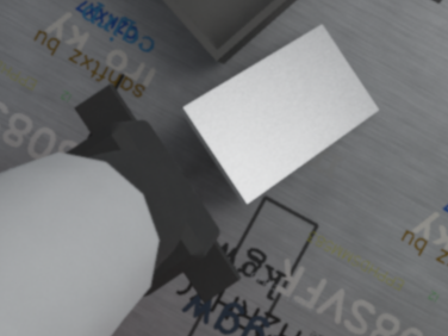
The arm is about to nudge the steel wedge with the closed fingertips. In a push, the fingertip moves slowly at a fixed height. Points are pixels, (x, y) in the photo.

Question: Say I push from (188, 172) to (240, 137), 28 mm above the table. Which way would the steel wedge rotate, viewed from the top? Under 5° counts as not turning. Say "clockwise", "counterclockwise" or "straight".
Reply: straight
